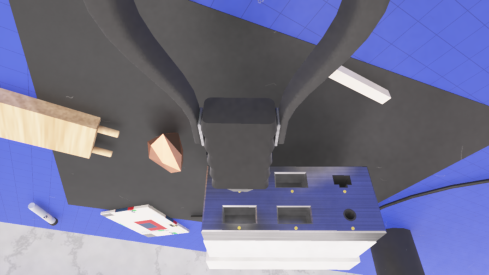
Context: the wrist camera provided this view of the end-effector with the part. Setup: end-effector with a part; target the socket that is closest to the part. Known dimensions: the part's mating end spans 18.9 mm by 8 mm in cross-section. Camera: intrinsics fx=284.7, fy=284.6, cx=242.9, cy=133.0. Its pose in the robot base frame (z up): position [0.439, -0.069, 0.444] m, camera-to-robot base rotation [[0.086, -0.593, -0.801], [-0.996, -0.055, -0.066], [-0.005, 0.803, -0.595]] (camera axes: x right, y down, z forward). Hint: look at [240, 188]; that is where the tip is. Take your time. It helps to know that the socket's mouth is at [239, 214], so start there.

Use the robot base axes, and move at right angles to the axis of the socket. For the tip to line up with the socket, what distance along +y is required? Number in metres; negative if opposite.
0.0008
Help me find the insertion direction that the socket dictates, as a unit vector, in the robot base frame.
[-1.00, -0.09, 0.00]
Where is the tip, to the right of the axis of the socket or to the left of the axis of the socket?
right
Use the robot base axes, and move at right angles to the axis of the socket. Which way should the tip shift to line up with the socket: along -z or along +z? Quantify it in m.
+z, 0.0083 m
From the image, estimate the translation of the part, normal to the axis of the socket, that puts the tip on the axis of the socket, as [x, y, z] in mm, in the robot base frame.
[-0.1, 0.8, 8.3]
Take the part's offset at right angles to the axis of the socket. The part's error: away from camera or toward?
Away from the camera.
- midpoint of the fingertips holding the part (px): [239, 137]
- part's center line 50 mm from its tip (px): [239, 142]
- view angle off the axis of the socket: 21°
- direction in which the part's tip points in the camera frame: [0.00, 0.60, 0.80]
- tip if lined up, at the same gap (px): [239, 201]
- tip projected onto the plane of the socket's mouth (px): [240, 202]
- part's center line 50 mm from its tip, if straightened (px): [239, 142]
